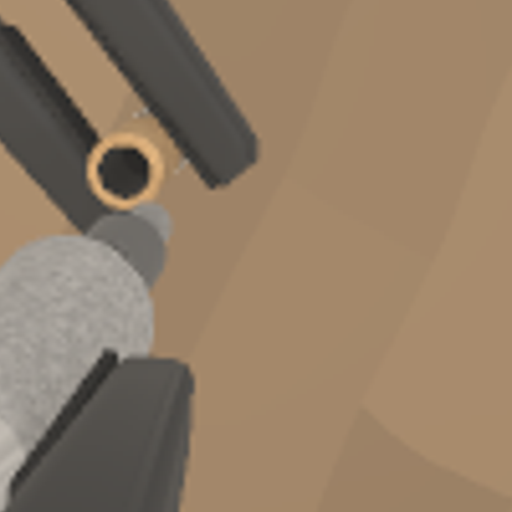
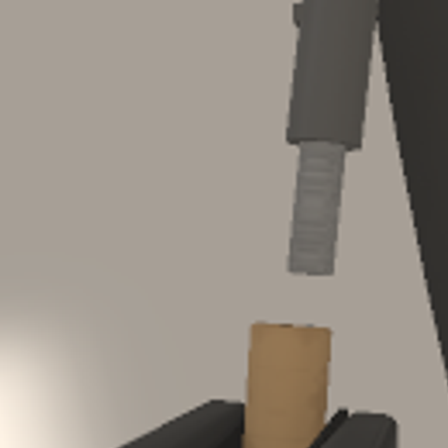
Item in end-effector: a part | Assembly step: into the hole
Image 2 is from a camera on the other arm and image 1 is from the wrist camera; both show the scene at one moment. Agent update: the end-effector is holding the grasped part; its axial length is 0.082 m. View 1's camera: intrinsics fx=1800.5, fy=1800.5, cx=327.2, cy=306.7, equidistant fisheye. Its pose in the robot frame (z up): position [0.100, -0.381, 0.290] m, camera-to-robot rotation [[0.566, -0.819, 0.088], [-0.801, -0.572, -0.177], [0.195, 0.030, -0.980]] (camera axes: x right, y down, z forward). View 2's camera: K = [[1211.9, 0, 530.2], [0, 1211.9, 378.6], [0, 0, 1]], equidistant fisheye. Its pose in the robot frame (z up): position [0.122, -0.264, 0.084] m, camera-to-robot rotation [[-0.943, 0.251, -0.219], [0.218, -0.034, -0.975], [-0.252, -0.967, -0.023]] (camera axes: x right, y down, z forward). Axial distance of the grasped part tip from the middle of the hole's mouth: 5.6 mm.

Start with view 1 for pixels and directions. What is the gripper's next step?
Move the part 4 mm to the left and 5 mm toward the top of the picture. Then push it straight in.

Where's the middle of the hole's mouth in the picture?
(124, 171)

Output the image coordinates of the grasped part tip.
(149, 224)

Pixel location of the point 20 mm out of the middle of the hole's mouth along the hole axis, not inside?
(89, 203)

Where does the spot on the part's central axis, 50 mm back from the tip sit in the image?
(43, 349)

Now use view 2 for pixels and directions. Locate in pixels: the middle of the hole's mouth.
(291, 325)

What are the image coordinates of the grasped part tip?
(310, 274)

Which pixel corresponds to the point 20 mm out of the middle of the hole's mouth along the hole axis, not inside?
(307, 134)

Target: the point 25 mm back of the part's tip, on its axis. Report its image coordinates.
(334, 49)

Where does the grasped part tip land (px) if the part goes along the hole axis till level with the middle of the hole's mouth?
(306, 325)

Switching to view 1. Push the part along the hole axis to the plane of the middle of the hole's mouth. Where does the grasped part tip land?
(157, 215)

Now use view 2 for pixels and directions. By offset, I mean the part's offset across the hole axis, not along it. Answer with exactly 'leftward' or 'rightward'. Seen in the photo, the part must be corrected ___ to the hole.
leftward
